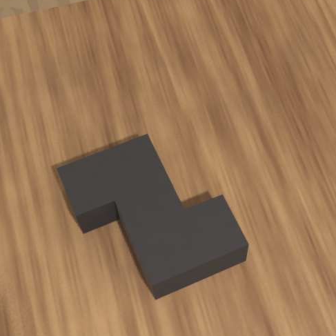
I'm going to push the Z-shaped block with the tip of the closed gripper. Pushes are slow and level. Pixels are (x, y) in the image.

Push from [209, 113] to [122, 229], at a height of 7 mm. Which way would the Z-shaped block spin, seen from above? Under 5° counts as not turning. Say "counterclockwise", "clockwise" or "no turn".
counterclockwise
